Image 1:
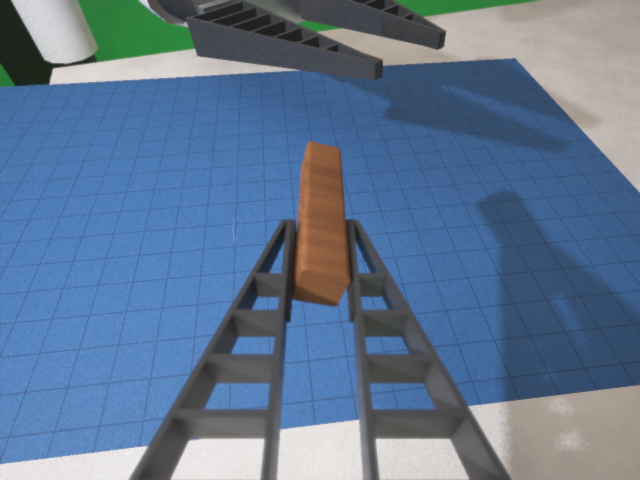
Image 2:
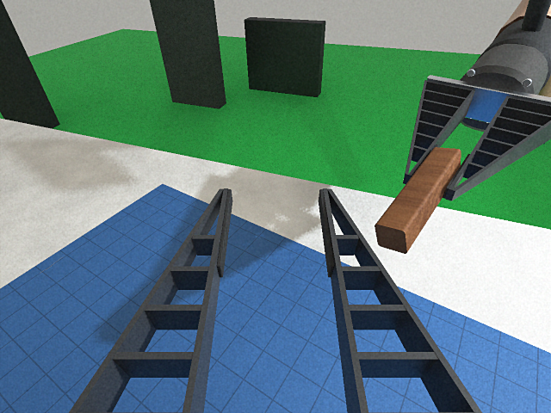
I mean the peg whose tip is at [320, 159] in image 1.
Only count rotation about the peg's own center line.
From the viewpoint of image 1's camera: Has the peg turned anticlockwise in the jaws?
No

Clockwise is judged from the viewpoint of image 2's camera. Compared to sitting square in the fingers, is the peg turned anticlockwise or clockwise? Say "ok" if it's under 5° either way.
Anticlockwise

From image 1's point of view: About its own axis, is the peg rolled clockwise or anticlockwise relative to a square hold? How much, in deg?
Clockwise, 15.0°

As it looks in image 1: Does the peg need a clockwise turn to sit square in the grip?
No
